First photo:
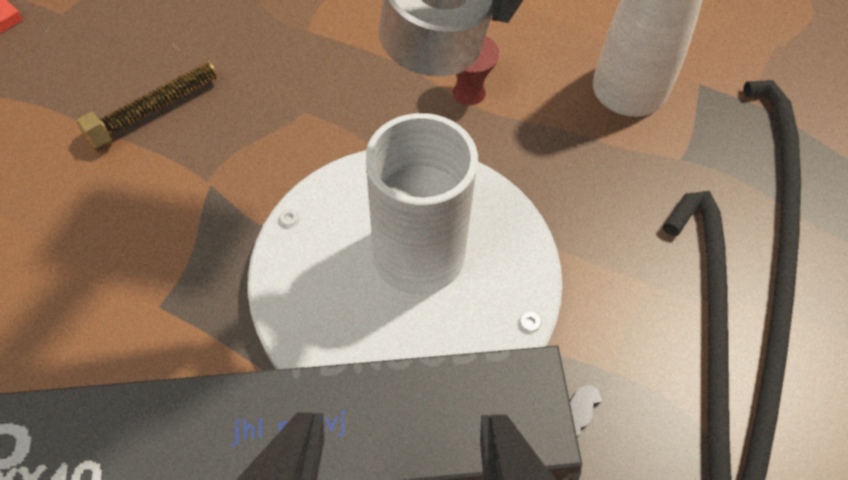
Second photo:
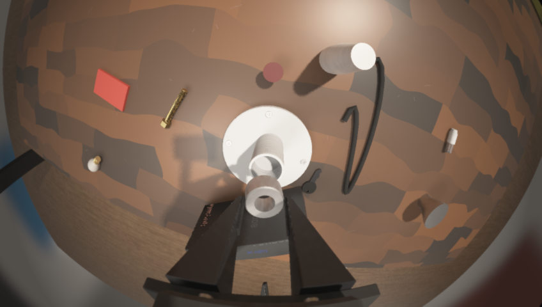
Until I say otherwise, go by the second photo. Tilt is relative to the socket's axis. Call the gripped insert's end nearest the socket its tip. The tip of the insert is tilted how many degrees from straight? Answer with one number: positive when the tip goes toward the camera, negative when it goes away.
-3°
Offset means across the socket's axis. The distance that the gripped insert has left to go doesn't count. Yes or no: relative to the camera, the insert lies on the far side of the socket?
No
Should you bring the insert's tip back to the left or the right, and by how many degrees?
The right, 7°
